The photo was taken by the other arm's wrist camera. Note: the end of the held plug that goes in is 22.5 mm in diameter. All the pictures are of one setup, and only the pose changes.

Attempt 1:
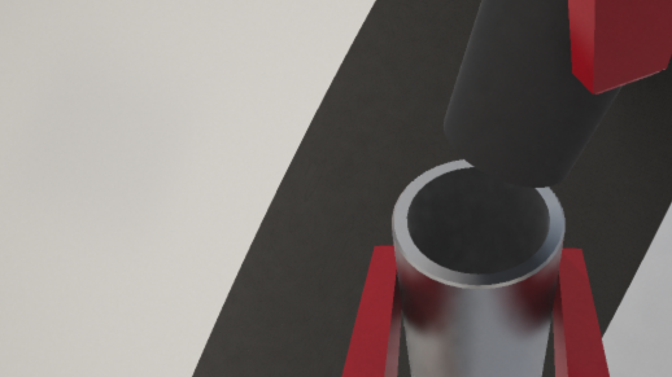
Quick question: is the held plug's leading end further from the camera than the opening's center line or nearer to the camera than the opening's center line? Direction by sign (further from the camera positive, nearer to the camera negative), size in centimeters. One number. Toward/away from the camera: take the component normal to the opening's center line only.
0.24
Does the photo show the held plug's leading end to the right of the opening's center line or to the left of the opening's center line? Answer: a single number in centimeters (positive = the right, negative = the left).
0.42
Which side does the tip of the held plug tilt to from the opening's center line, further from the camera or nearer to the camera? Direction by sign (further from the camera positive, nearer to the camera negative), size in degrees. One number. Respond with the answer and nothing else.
-9
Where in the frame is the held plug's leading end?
(508, 143)
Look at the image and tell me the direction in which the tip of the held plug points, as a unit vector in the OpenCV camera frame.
[-0.33, 0.69, 0.64]
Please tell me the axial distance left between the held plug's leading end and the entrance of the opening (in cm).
1.42 cm

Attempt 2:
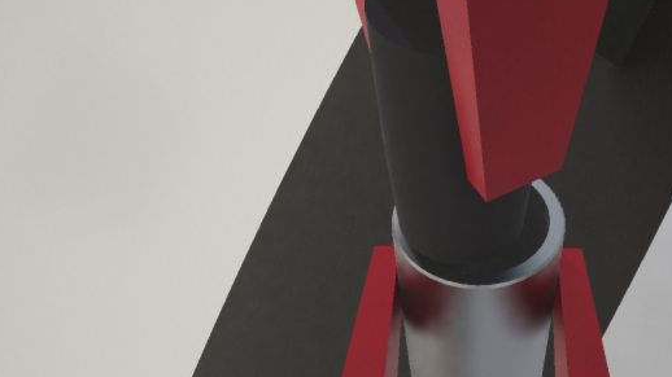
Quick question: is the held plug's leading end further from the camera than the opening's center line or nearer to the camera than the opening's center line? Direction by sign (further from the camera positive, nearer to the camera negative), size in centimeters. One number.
0.00
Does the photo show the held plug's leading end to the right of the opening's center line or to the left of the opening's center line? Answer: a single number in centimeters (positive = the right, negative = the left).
-0.28
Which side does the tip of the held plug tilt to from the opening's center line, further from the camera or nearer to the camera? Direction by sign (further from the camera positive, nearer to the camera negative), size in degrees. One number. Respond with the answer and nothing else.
2
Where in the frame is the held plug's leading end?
(461, 214)
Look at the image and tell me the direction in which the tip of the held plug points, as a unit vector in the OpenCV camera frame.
[-0.02, 0.60, 0.80]
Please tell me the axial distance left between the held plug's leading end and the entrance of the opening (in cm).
0.08 cm

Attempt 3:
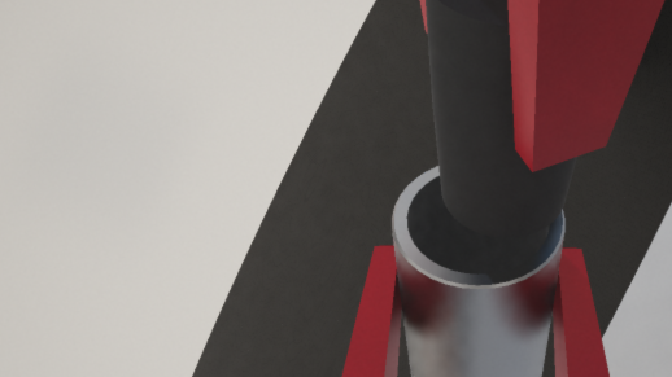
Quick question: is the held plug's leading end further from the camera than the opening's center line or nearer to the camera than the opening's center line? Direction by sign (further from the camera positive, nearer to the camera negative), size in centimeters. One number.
0.39
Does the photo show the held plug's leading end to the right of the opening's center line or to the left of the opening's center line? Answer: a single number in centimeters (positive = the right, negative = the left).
0.39
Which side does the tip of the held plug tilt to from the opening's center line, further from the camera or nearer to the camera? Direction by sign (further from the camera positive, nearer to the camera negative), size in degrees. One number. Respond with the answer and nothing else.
2
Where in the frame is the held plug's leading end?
(504, 188)
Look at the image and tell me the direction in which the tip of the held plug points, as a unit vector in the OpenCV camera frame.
[-0.02, 0.59, 0.80]
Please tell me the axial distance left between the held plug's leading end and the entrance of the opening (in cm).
0.28 cm

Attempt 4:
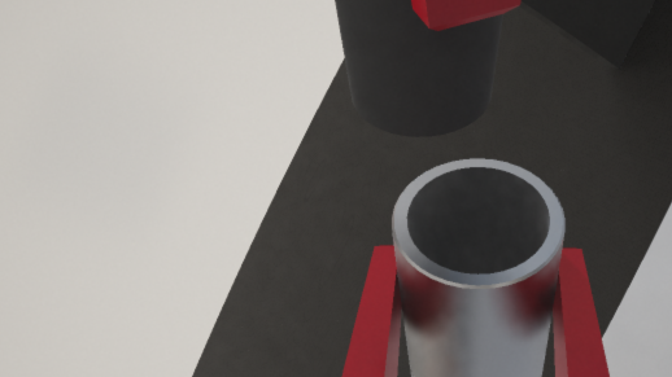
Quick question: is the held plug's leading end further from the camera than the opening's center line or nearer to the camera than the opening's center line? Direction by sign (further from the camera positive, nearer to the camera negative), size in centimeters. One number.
0.49
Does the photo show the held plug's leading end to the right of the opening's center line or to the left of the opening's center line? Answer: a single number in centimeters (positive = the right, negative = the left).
-0.81
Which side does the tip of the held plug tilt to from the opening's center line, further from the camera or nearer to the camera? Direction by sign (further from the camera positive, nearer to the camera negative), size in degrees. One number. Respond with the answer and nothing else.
1
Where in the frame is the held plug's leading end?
(421, 89)
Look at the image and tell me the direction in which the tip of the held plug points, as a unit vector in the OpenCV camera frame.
[-0.03, 0.61, 0.79]
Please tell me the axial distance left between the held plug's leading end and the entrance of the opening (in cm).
2.24 cm

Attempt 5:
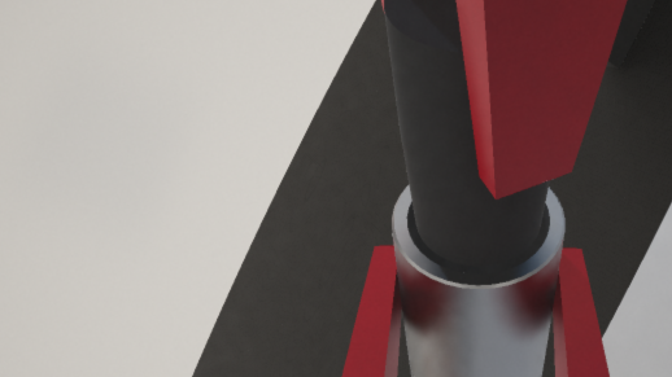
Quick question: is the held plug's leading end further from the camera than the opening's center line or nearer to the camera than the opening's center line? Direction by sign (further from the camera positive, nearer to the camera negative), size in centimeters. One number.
0.00
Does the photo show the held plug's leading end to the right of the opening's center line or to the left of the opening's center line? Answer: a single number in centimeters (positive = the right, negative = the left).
0.00
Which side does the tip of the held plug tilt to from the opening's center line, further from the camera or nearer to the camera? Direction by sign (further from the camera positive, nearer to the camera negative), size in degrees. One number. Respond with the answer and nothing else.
0
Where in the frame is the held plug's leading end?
(478, 216)
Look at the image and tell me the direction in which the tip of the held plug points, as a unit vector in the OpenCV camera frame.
[0.00, 0.62, 0.78]
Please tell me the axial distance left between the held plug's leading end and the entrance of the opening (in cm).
0.02 cm

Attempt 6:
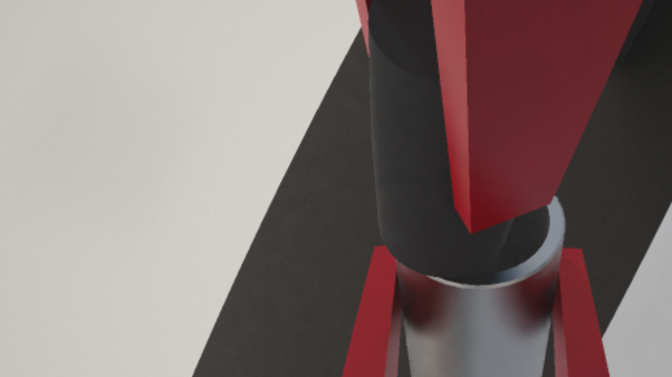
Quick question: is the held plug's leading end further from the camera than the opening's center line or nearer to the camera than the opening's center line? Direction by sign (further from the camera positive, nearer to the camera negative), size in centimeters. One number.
-0.25
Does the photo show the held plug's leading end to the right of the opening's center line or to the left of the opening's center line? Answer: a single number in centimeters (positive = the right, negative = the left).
-0.56
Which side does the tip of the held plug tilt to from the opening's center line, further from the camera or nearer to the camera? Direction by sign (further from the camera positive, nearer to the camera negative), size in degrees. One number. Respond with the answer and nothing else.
6
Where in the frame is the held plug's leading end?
(443, 222)
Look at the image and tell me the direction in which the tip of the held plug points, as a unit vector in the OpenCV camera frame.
[-0.11, 0.54, 0.83]
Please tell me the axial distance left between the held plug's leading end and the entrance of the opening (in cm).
0.16 cm

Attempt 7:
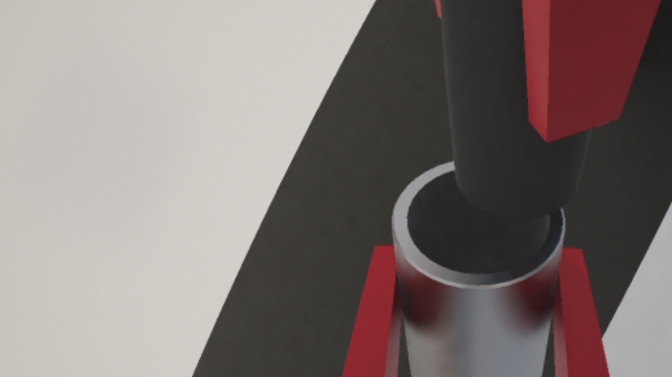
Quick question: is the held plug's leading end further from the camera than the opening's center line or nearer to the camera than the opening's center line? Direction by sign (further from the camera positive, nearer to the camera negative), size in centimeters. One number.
0.60
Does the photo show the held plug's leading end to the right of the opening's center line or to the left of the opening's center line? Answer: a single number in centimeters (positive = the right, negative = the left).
0.60
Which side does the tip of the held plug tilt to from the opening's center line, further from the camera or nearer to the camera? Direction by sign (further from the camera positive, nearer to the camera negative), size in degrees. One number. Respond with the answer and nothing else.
0
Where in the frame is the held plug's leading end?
(517, 172)
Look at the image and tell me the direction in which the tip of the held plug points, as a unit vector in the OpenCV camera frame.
[0.00, 0.62, 0.78]
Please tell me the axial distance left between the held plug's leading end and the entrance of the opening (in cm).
0.45 cm

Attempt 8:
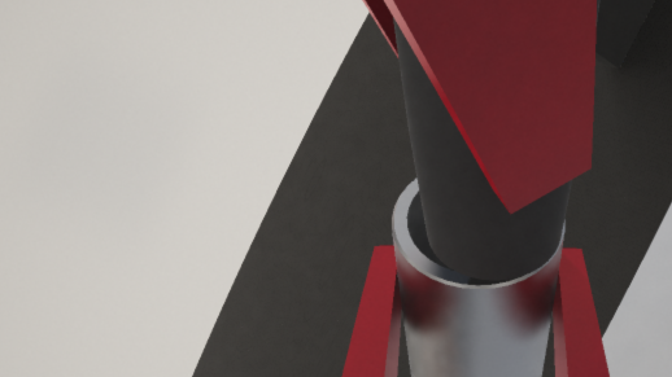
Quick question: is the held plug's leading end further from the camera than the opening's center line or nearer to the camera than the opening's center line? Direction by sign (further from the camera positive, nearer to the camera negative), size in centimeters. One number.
-0.65
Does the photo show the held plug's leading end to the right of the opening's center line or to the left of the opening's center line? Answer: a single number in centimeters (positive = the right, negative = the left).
0.25
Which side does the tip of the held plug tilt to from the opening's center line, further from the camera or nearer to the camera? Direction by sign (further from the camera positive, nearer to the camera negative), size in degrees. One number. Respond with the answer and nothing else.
-2
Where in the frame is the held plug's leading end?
(494, 228)
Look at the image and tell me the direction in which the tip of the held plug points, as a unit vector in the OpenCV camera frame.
[0.02, 0.65, 0.76]
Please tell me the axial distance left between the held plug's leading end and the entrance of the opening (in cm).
0.49 cm
